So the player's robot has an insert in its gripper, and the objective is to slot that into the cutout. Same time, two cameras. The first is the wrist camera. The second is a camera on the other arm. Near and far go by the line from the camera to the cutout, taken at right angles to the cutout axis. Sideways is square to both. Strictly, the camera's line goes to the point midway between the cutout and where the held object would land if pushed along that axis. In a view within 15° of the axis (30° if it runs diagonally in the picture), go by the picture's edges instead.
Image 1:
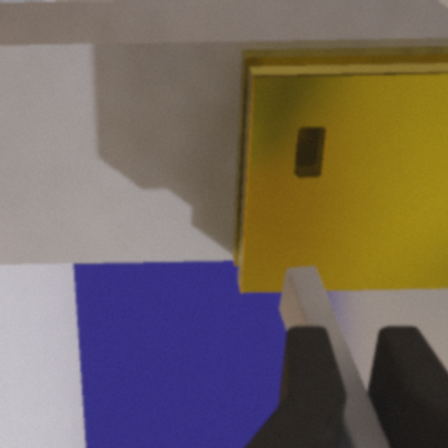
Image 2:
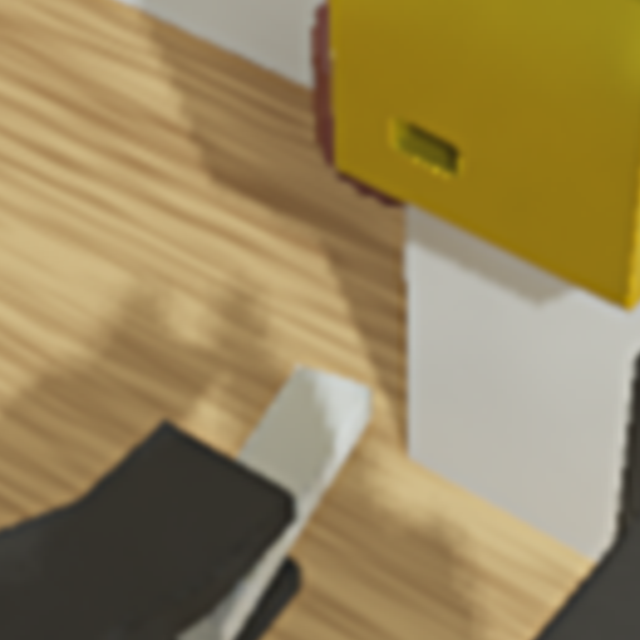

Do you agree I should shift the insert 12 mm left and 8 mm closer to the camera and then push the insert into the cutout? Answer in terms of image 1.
No. That move goes the wrong way. Swing the insert's tail end 14 degrees closer to the camera, pivoting on its leading end. Shift the insert 12 mm right and 8 mm closer to the camera. Then push it straight in.
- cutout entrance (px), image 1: (310, 152)
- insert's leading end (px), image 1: (297, 289)
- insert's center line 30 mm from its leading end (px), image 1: (343, 412)
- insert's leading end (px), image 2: (333, 391)
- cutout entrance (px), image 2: (425, 147)
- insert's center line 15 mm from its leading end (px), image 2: (285, 465)
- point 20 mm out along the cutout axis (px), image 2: (340, 231)
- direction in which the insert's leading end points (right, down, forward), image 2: [0.42, -0.65, 0.64]
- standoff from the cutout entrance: 38 mm
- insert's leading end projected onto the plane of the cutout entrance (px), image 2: (495, 222)
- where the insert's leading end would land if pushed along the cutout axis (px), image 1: (269, 205)
